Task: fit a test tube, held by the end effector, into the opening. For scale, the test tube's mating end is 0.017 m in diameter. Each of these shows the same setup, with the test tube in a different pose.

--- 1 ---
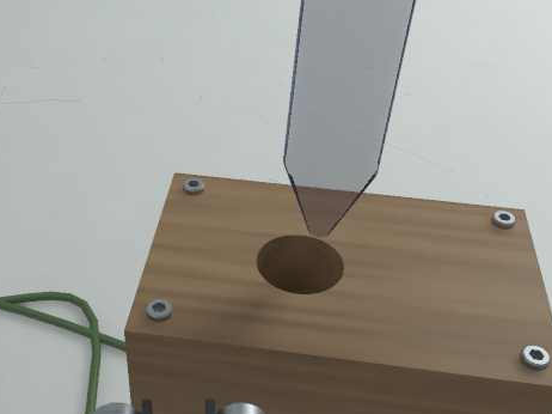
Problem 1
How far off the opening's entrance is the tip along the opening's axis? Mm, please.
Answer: 9 mm

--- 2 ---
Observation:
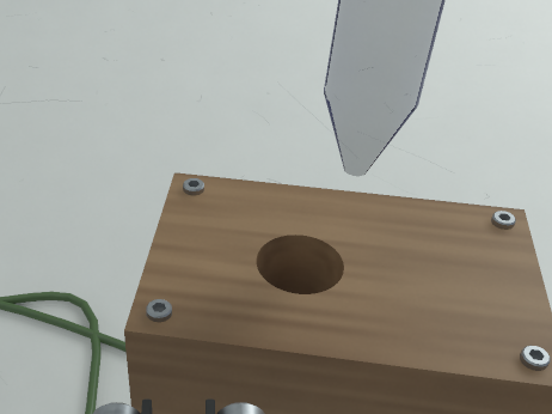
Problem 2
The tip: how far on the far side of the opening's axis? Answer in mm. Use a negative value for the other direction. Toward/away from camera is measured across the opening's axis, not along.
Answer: 10
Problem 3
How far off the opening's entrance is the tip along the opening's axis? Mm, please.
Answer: 17 mm

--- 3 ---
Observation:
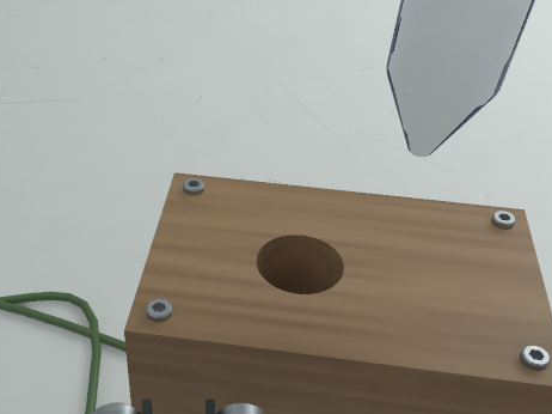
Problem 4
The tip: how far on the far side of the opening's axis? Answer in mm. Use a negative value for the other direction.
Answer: 0
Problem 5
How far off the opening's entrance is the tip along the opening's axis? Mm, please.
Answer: 31 mm

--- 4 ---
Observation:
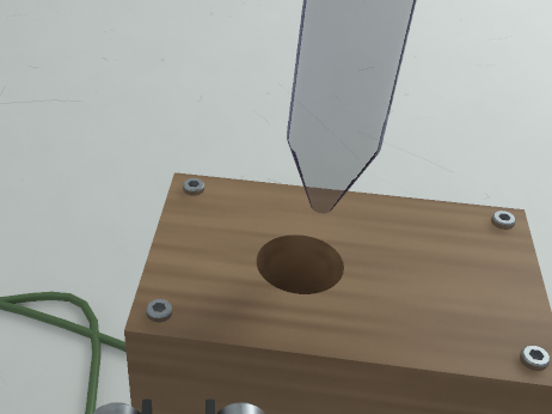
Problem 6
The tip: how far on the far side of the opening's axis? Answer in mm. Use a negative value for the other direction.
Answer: 4
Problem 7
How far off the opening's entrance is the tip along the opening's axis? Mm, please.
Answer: 12 mm

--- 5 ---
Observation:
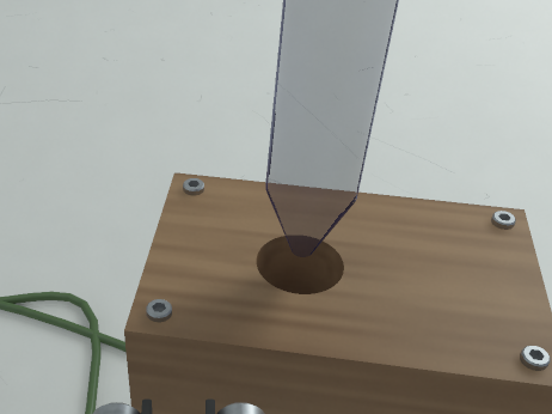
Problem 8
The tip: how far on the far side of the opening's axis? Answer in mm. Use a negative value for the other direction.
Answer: 0
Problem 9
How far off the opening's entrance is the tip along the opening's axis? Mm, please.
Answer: 4 mm

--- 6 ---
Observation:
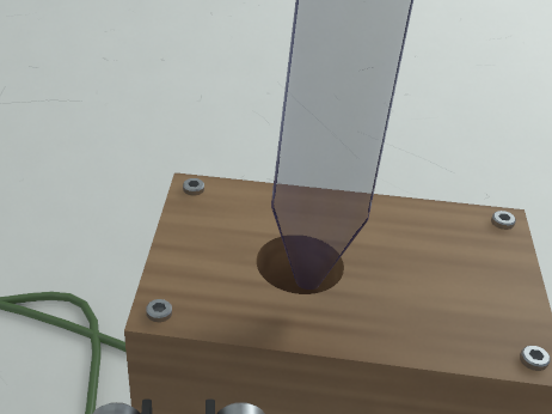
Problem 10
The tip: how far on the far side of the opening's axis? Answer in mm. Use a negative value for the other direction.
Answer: -11
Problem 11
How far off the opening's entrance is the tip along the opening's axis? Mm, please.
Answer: 6 mm

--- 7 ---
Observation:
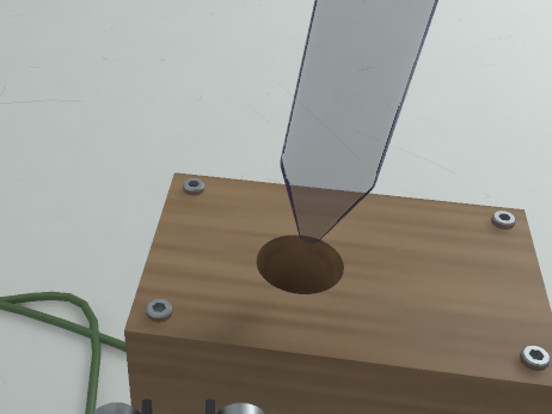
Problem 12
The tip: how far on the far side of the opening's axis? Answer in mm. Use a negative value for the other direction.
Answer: -4
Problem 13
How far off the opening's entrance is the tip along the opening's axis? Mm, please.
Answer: 11 mm

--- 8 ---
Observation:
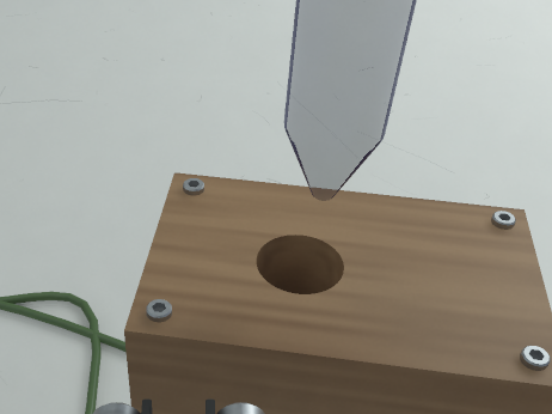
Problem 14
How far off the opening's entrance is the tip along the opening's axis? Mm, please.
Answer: 18 mm
